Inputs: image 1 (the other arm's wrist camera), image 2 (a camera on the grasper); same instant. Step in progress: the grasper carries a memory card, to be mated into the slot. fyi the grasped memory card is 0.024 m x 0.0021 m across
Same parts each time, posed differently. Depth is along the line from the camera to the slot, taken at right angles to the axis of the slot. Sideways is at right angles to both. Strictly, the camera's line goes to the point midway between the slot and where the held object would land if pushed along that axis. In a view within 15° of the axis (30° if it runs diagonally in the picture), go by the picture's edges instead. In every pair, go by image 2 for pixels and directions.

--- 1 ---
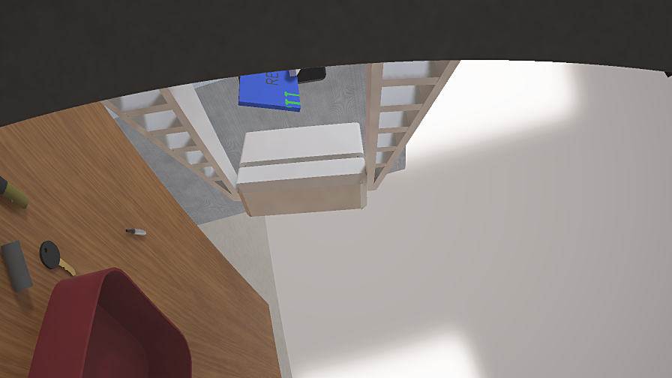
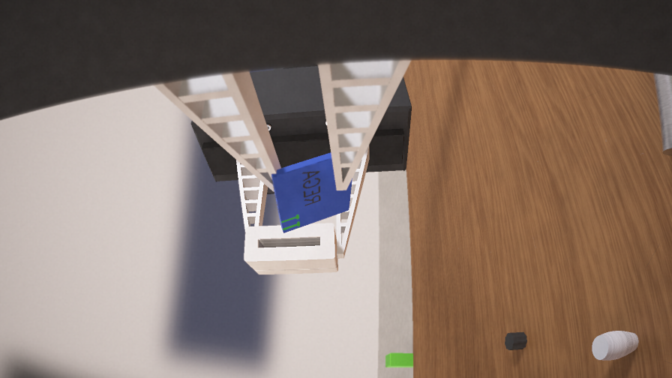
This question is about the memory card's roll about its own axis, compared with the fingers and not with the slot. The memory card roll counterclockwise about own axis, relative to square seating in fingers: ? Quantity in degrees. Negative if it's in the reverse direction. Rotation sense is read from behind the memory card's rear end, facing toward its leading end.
22

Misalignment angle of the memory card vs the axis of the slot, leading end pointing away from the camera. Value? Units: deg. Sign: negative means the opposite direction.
-5

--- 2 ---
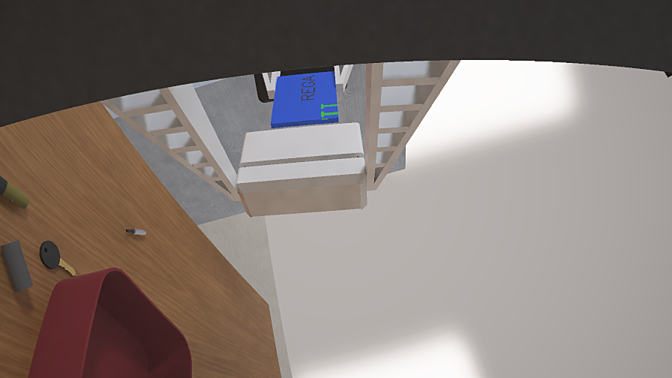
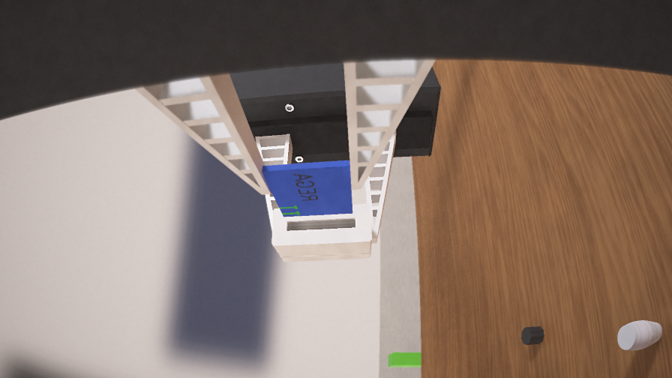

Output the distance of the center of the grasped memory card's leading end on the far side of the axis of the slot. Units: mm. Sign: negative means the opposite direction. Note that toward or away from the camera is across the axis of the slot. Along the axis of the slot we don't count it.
0.0

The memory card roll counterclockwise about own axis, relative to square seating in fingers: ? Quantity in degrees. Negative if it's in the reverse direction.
0

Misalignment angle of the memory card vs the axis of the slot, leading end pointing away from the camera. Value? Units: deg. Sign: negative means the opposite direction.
0

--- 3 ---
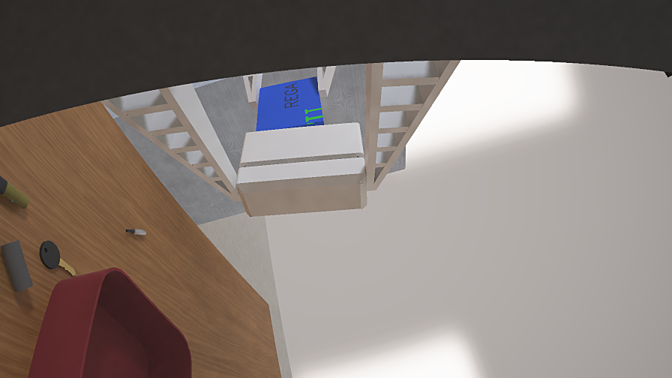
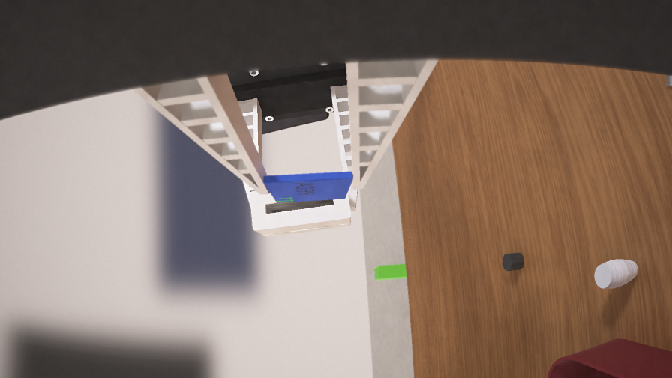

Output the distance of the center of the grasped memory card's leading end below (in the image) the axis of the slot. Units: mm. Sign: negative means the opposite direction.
-0.7

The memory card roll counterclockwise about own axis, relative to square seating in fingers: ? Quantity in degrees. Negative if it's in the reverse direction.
1

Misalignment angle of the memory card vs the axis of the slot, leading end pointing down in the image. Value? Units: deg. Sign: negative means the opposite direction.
-2

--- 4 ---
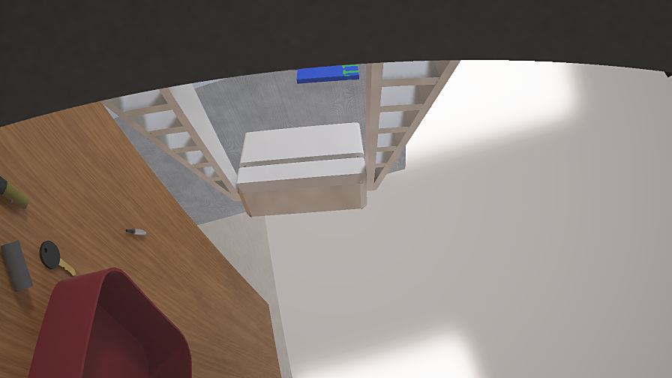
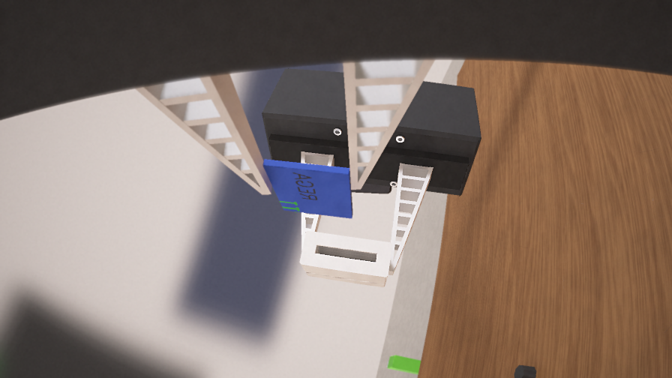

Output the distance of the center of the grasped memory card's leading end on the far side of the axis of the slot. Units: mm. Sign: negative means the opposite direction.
7.6

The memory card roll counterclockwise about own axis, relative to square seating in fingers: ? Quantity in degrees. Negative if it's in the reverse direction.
-11

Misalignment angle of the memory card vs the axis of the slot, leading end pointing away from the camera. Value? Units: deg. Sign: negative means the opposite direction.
0

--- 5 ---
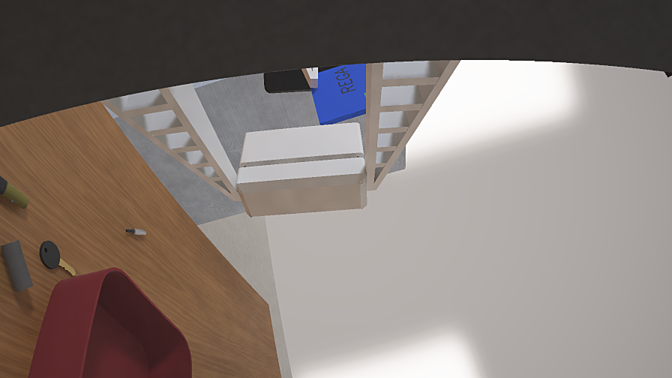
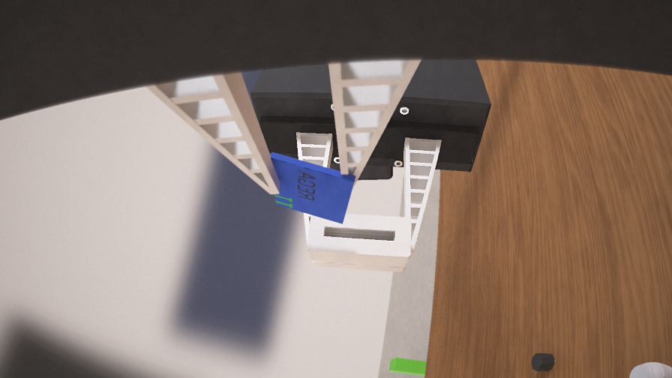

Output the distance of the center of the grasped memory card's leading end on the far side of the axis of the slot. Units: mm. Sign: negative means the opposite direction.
7.9

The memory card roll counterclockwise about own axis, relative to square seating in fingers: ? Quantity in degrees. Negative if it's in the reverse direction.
-18

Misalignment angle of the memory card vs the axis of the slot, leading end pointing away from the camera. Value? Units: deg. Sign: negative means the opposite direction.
2
